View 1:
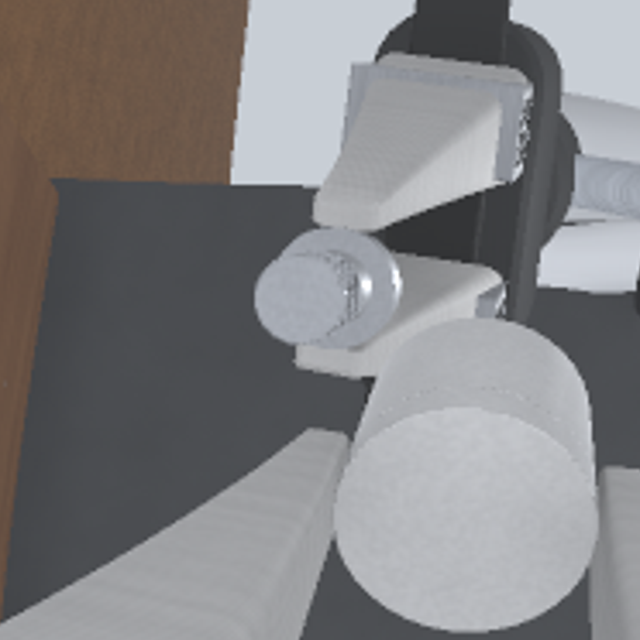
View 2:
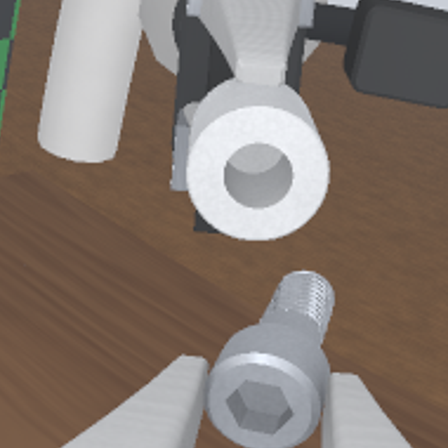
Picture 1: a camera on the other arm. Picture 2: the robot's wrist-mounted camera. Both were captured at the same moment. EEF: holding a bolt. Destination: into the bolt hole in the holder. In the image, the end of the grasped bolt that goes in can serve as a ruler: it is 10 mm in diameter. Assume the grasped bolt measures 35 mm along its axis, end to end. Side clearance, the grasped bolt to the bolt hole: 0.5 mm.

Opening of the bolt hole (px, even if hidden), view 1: [479, 416]
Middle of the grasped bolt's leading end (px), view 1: [299, 299]
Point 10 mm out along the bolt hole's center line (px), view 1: [484, 381]
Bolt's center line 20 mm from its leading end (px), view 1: [326, 290]
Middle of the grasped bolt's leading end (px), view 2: [305, 296]
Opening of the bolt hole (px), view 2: [258, 176]
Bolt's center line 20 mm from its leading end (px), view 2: [282, 353]
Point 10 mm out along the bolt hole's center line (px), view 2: [261, 197]
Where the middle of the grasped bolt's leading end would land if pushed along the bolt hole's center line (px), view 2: [304, 292]
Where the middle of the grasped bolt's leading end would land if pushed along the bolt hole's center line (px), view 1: [296, 303]
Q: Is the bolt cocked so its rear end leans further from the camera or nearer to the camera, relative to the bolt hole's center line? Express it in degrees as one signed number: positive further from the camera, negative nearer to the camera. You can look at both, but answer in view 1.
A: +15
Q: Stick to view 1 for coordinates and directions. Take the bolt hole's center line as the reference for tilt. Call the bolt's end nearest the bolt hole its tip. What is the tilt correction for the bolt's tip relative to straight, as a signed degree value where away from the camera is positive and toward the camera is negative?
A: +15°
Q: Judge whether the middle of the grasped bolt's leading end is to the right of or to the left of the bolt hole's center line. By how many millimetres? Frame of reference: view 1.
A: Left, 22 mm
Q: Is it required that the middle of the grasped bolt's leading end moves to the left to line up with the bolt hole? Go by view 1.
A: No
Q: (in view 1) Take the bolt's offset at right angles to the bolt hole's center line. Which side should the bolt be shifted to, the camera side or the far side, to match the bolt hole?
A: The far side, 6 mm.
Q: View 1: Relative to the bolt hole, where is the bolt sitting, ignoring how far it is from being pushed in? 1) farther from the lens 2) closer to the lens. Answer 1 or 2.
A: 2
